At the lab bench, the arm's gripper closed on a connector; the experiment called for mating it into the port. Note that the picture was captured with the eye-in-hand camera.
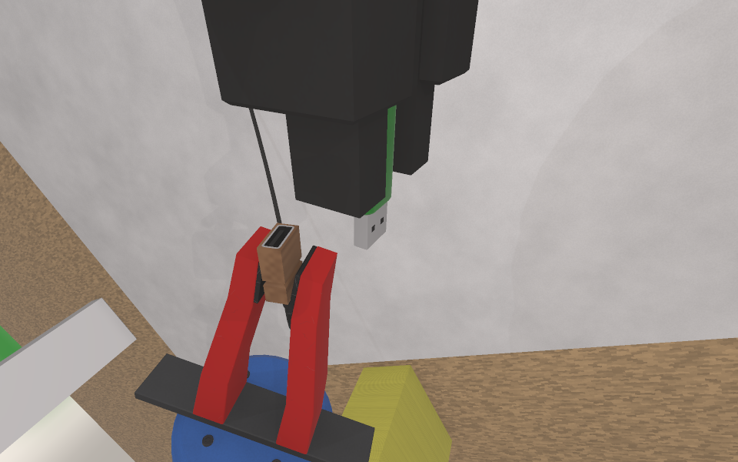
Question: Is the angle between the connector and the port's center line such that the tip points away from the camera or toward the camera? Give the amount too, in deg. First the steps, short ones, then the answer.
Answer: If it were straight, the connector would be seen about 57° from end-on
It's seen about 57° from end-on
Its rear end leans 57 - 57 = 0°
Answer: 0°

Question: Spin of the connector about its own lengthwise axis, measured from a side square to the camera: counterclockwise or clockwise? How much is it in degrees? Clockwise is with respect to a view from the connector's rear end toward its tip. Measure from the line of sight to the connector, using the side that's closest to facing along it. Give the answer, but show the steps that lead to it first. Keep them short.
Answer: Across its tip, its midline runs from (364,236) to (377,240)
Square to the camera, that would run from (363,238) to (378,238)
So it's rolled about 29° clockwise
Answer: clockwise, 29°

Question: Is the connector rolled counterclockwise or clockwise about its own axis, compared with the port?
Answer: clockwise

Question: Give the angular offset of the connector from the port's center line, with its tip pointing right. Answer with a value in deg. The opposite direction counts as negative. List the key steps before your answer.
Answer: Tip at (370,238)
10 mm back along its center line: (371,209)
If it were straight, that would be at (371,209)
The difference has a component of 0.0 px right
At about 3.45 px/mm, that's 0.0 / 3.45 = 0.0 mm
Its rear end leans asin(0.0 / 10) = 0° that way
Answer: 0

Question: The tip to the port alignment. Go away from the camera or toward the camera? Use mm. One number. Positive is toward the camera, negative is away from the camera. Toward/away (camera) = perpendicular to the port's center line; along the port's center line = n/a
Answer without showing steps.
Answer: -11.2

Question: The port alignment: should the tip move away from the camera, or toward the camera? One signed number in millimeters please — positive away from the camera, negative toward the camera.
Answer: 11.2

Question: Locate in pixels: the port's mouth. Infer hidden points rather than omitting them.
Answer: (278,236)

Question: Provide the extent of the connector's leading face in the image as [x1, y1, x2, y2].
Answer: [353, 227, 386, 250]

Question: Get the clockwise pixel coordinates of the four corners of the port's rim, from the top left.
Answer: (279,225), (292,227), (278,247), (263,245)

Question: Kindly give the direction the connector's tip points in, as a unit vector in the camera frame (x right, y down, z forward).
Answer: [-0.02, 0.85, 0.53]

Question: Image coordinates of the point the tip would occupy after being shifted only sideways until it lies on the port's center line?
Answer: (277,224)

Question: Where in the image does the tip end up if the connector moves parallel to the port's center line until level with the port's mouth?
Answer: (370,250)
